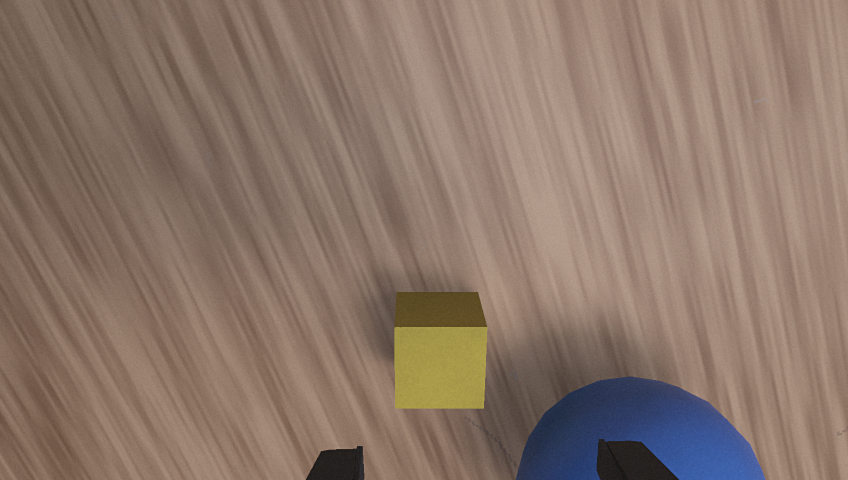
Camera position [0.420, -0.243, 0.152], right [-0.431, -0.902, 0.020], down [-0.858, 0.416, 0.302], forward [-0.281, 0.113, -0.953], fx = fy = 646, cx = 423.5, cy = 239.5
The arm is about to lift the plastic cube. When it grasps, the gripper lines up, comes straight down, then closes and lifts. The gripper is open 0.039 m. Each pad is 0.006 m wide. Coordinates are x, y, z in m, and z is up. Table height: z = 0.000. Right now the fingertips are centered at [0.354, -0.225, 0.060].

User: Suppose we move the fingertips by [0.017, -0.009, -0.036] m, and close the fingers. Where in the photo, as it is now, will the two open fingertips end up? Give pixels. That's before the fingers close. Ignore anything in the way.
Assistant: [376, 277] and [560, 272]

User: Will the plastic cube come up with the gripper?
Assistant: No

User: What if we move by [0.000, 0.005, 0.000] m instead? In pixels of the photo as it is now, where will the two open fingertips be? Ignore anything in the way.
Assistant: [336, 472] and [568, 466]
